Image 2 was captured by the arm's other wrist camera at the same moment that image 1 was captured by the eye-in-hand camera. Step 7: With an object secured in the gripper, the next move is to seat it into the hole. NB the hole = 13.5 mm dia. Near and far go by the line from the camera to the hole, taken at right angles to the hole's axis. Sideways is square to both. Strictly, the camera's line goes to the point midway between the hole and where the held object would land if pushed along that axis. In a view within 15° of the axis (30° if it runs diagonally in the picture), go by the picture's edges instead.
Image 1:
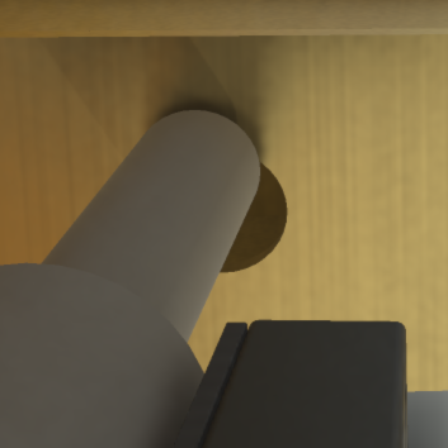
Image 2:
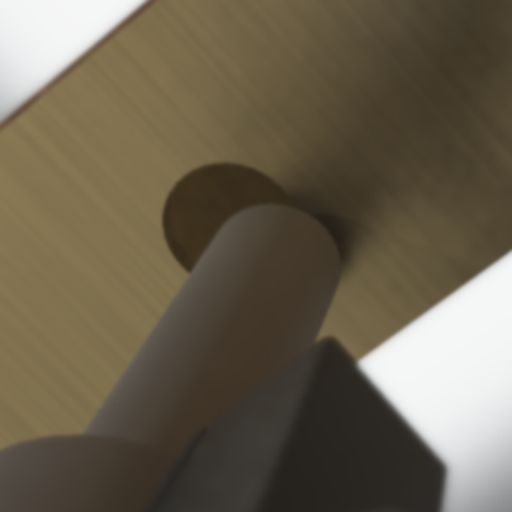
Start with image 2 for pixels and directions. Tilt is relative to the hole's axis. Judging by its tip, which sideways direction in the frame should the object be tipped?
Right
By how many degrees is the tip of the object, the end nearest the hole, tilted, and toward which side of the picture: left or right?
1.6° to the left
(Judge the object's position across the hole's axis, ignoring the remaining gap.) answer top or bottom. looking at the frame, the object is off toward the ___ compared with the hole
bottom
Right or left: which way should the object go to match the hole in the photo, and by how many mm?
Left, 4.7 mm
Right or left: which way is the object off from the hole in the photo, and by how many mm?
Right, 4.7 mm
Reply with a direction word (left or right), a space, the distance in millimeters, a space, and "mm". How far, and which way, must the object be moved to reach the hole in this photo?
left 4.7 mm
